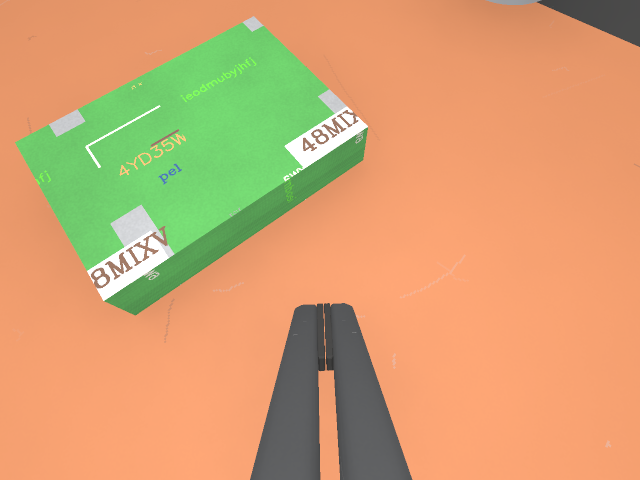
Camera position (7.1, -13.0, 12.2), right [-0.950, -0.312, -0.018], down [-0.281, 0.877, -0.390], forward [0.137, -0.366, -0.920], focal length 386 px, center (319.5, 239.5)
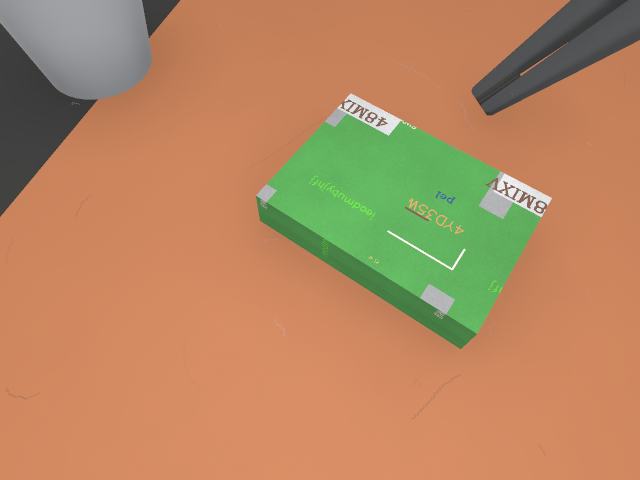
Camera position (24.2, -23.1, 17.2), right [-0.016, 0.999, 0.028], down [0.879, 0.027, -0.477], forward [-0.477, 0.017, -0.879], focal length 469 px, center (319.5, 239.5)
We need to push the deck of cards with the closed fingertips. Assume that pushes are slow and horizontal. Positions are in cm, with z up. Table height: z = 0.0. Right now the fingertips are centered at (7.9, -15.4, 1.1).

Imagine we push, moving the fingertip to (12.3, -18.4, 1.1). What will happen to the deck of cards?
It slides along with almost no turn.
